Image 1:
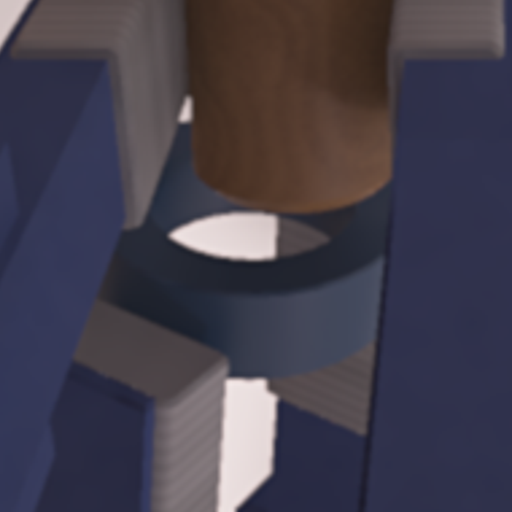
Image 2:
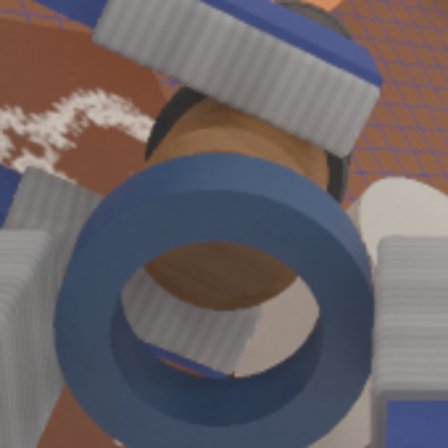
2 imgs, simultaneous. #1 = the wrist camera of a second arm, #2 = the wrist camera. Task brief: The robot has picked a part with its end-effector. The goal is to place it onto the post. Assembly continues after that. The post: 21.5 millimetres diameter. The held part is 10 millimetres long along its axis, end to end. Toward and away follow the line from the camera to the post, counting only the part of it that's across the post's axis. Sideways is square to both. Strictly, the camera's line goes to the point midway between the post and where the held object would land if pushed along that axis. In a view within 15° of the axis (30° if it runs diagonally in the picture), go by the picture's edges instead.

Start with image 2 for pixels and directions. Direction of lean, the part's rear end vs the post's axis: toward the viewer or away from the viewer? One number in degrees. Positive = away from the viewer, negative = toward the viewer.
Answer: 7

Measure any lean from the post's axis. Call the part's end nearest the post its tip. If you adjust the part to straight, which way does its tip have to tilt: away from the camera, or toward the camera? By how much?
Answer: Away from the camera, 7 degrees

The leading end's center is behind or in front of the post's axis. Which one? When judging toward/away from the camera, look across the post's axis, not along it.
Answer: behind

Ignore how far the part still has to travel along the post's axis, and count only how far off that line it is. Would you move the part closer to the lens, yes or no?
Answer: Yes

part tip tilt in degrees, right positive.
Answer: -7

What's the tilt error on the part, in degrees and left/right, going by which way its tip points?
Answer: 7° left

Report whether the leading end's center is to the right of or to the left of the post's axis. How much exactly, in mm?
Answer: right, 3.0 mm

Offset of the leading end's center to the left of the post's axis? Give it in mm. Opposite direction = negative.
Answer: -3.0

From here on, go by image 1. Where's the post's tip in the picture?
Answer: (301, 174)

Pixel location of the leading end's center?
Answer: (253, 194)

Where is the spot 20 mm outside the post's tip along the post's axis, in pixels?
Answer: (307, 350)

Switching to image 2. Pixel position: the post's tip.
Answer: (220, 225)

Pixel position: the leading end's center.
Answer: (222, 292)

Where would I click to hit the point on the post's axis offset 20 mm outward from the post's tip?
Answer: (195, 281)

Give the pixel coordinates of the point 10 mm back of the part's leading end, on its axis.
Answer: (217, 336)

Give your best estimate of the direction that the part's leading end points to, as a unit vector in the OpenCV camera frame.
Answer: [-0.08, -0.41, 0.91]

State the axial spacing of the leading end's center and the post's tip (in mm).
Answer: 3.9 mm

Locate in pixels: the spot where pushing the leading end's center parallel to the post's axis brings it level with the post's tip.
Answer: (226, 281)

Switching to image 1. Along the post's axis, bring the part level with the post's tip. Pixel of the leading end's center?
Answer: (252, 160)

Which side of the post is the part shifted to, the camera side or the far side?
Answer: The far side, 4.2 mm.

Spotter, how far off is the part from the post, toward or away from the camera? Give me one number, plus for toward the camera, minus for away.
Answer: -4.2 mm
